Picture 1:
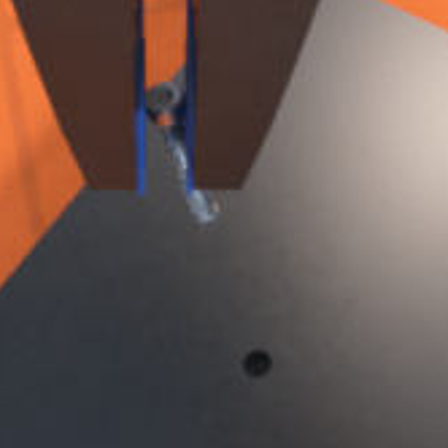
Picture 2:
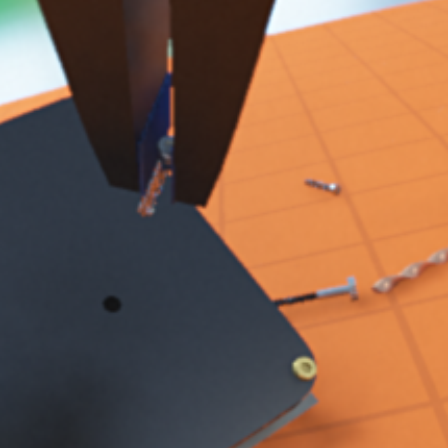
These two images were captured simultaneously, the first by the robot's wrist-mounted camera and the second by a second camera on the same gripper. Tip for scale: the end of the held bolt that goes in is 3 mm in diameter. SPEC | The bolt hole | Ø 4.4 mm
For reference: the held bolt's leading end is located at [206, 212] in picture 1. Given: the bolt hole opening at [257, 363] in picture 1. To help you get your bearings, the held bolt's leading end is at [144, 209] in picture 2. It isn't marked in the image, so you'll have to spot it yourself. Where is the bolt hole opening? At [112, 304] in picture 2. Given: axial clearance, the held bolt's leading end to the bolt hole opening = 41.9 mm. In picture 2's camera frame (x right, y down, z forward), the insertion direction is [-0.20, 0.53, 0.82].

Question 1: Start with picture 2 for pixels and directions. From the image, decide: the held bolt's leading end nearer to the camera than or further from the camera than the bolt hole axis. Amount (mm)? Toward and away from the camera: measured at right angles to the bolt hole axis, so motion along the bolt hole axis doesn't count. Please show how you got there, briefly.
Picture 2: tip at [144, 209], bolt hole at [112, 304]
Picture 1: tip at [206, 212], bolt hole at [257, 363]
Let g be the gap along the axis, d the offset away from picture 2's camera, and s the offset to the right in picture 2
s ≈ 1.0 mm
In picture 2 it looks 18.7 mm out along the axis: 0.51 g + 0.86 d = 18.7
In picture 1 it looks 19.4 mm out along the axis: 0.4 g - 0.9 d + 0.16 s = 19.4
Solving: g = 41.6 mm, d = -2.9 mm
Answer: 2.9 mm nearer
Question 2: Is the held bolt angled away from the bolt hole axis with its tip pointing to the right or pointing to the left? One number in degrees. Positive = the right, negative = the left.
-3
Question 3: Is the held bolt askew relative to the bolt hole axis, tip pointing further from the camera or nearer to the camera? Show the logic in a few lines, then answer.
If it were straight, the held bolt would be seen about 37° from end-on
It's seen about 31° from end-on
Its back end leans 37 - 31 = 6° nearer to the camera, so its tip points further from the camera
Answer: further
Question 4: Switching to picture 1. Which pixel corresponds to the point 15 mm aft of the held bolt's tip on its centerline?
[177, 136]
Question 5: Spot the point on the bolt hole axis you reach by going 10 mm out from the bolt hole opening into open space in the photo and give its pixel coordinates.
[249, 337]
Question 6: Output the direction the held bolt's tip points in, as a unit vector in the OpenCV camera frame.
[0.24, 0.52, 0.82]
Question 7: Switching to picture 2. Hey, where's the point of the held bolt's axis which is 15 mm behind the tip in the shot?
[162, 168]
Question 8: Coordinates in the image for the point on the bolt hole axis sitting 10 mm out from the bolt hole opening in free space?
[118, 282]
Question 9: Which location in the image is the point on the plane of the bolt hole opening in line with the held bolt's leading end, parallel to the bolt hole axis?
[113, 316]
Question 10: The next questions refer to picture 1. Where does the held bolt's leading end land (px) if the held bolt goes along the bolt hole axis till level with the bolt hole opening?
[248, 346]
